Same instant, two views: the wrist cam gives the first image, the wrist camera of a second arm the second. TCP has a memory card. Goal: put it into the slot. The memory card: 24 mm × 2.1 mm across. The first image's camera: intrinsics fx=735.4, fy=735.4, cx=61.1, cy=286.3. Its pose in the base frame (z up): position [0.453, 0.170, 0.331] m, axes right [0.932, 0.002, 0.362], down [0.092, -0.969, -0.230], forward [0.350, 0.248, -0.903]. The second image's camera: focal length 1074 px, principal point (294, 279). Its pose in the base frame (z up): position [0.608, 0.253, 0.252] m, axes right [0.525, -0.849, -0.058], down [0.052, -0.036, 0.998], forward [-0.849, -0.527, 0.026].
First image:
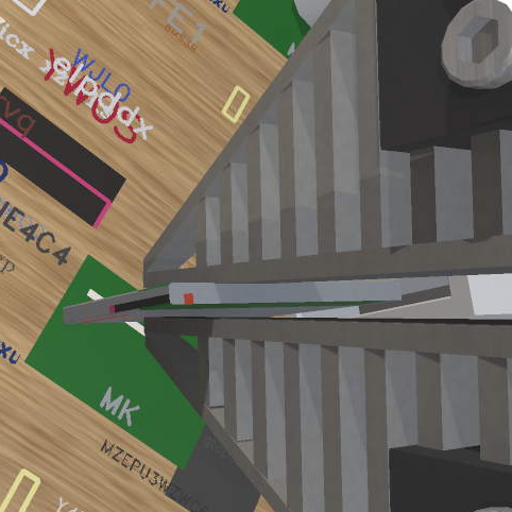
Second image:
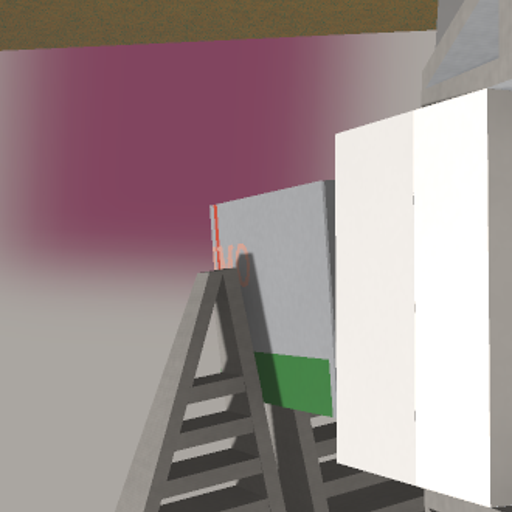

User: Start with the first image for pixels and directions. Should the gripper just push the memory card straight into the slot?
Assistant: Not yet. Twist the memory card 4° counterclockwise, as seen from its rear end. Then guide it straight in.

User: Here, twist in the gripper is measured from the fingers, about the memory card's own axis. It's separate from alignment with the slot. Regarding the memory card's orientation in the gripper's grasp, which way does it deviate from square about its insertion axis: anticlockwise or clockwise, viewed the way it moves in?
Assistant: Anticlockwise

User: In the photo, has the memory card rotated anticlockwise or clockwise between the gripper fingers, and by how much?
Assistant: It has rotated 5° anticlockwise between the fingers.

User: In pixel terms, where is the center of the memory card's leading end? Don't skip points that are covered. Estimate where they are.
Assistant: (324, 301)

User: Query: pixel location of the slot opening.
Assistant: (364, 301)

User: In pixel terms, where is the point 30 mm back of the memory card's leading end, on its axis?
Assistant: (124, 305)

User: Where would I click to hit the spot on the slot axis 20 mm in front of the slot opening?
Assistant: (246, 303)

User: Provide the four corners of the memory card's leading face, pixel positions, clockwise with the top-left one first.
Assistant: (261, 303), (401, 282), (403, 300), (262, 317)

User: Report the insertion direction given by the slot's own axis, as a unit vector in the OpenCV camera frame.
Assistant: [0.90, 0.00, 0.43]

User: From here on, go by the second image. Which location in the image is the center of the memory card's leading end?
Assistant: (340, 298)

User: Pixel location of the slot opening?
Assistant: (376, 297)

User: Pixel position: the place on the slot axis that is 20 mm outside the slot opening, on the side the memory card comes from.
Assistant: (286, 298)

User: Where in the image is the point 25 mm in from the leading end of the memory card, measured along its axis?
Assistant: (244, 299)

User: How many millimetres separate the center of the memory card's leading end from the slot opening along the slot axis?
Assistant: 7 mm

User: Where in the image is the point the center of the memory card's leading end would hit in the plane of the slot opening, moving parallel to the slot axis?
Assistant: (376, 298)

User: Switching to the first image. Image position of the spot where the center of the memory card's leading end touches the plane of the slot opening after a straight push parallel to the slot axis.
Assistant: (364, 301)

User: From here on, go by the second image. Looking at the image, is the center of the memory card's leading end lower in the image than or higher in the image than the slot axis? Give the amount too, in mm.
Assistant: 0 mm
